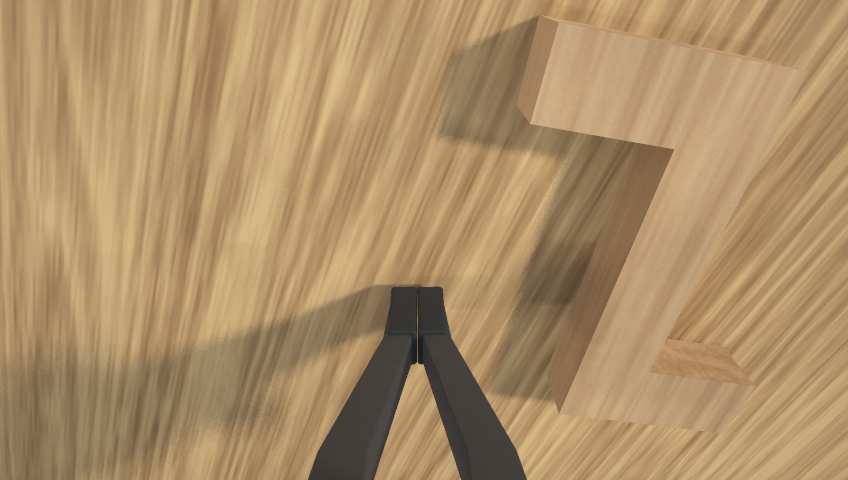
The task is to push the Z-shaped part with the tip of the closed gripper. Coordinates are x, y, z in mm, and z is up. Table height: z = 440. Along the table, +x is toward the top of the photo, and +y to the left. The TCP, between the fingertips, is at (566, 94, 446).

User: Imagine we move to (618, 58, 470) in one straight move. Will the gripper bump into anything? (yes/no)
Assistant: no

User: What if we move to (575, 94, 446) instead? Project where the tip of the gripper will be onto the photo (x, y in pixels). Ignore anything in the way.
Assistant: (416, 279)

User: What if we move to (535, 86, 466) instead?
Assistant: (444, 412)
